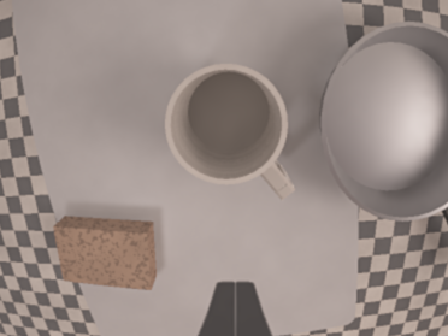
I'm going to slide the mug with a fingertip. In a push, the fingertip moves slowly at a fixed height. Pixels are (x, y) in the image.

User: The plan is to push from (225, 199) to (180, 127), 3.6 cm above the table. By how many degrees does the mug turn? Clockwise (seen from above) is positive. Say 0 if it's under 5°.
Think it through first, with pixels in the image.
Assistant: In the image, it goes mostly up.
The center of mass is at (233, 123).
The push's line passes left of the center of mass.
Pushing up, left of the center of mass, turns it clockwise.
Answer: 36
